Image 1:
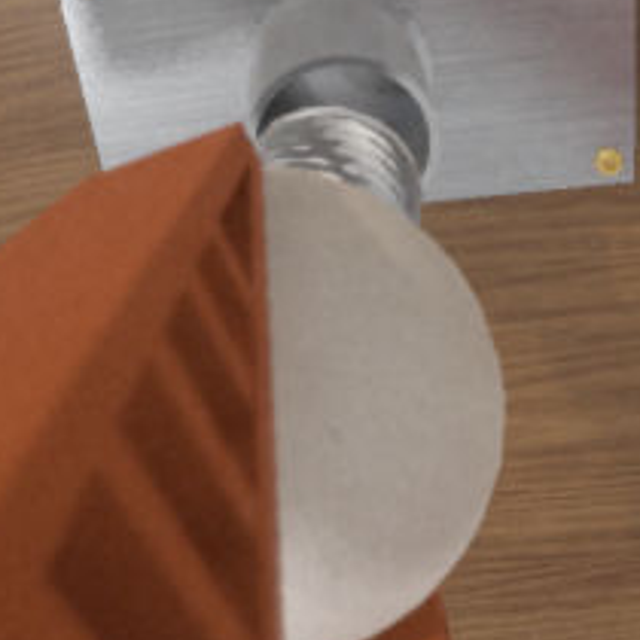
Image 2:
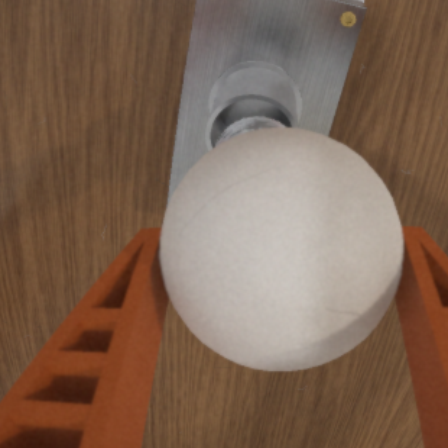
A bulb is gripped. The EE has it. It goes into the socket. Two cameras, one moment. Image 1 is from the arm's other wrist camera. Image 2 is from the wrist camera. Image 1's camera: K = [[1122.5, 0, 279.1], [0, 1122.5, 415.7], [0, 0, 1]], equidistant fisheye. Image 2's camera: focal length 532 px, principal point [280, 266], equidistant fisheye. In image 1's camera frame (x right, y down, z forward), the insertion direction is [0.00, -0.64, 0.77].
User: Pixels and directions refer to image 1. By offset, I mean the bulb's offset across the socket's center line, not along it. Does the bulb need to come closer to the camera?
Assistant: No.
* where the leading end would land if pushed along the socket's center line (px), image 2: [257, 133]
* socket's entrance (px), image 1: [342, 146]
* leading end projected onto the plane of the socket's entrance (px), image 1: [329, 139]
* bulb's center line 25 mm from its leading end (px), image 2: [264, 189]

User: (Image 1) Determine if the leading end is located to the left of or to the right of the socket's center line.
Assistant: left

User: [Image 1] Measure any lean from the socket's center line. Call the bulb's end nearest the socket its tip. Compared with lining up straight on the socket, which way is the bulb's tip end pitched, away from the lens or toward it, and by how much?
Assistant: Away from the lens, 5.5°

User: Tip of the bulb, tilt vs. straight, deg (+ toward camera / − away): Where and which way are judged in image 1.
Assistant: -5.5°

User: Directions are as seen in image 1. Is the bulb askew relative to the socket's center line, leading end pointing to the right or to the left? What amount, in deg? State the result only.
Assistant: right, 9.7°

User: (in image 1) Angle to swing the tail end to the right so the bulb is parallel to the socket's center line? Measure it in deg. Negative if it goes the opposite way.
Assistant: 9.7
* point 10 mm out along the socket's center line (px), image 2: [250, 152]
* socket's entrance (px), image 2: [251, 137]
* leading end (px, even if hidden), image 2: [255, 156]
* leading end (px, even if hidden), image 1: [333, 188]

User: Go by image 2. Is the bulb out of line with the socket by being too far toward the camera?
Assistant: Yes

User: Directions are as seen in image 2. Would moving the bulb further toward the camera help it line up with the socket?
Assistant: No
